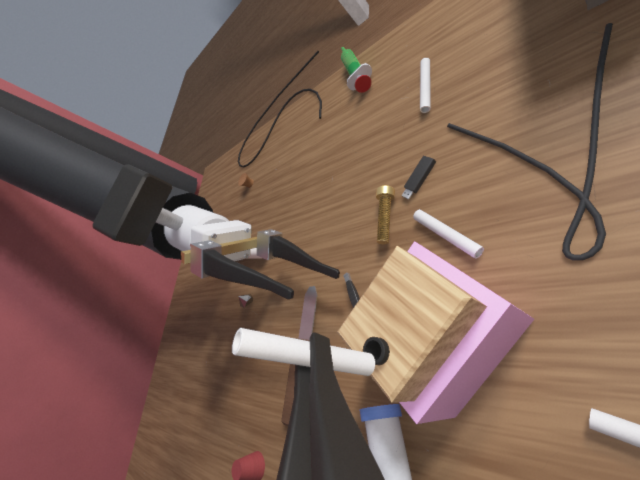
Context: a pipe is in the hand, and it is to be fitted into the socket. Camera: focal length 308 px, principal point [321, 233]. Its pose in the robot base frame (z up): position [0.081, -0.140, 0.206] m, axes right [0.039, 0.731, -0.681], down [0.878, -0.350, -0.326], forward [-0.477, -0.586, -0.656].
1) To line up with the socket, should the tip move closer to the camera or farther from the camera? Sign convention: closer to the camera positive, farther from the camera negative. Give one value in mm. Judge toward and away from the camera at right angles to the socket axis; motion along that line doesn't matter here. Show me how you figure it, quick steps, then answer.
Tip at [367, 364], socket at [373, 350]
Gap along the axis ≈ 17.9 mm
Pushed straight in, it lands at [391, 366]
Its miss has a component of 18.8 px closer to the camera
Scale that way ≈ 1.87 px/mm
Offset = 18.8 / 1.87 = 10.1 mm
=> -10.1

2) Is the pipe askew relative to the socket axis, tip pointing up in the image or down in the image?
Down

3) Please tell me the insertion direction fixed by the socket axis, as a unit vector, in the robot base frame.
[0.00, 0.00, -1.00]

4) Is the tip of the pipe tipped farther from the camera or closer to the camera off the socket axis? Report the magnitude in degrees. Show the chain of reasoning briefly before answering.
If it were straight, the pipe would be seen about 35° from end-on
It's seen about 51° from end-on
Its tail end leans 51 - 35 = 16° farther from the camera, so its tip points closer to the camera
=> 16° closer

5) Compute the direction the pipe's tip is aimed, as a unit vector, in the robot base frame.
[0.11, 0.25, -0.96]

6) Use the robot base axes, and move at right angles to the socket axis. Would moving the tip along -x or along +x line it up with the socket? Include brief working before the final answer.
Move down in the image ≈ -5.9 mm, along [0.98, -0.19, 0.00]
Move farther from the camera ≈ 10.1 mm, along [-0.19, -0.98, 0.00]
x: -5.9 × 0.98 + 10.1 × -0.19 = -7.7 mm
=> -x
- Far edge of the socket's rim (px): [365, 349]
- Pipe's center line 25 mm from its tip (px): [316, 355]
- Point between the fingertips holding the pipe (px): [312, 348]
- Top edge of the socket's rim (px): [373, 340]
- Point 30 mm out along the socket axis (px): [331, 344]
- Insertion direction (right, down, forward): [0.68, 0.33, 0.66]
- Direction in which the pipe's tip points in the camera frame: [0.84, 0.32, 0.44]
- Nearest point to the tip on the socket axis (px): [349, 347]
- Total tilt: 16°
